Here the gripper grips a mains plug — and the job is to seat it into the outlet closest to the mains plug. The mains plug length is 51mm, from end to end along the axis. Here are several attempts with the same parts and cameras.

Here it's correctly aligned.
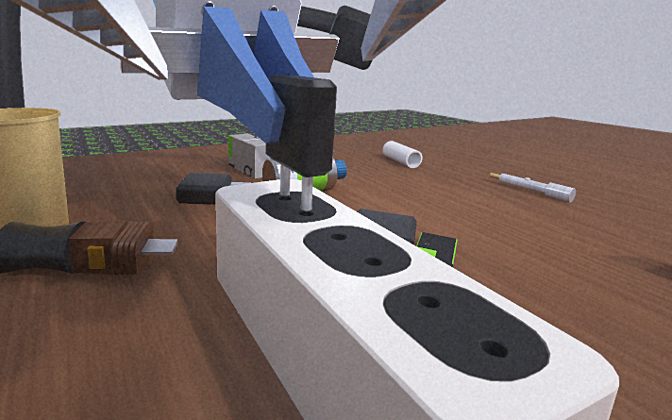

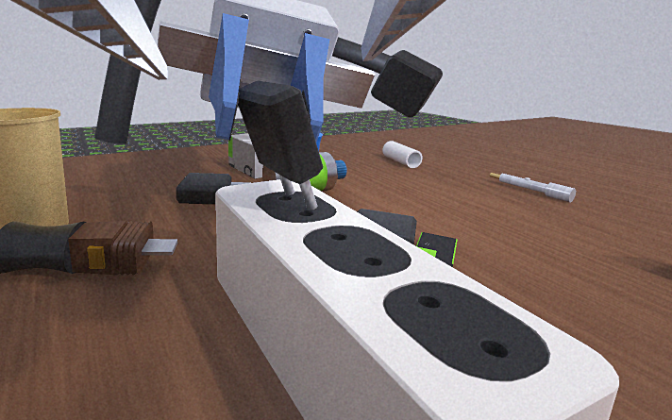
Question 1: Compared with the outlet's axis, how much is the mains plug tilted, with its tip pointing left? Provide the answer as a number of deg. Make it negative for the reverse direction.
-18

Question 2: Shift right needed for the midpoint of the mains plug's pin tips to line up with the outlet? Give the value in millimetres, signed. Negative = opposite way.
-2.5

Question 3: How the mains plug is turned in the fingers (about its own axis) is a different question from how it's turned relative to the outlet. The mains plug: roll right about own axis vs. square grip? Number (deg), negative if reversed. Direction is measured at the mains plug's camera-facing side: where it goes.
23

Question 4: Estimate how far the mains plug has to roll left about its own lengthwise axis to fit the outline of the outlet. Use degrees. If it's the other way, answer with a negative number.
1
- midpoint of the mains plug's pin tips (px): (300, 200)
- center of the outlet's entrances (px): (294, 205)
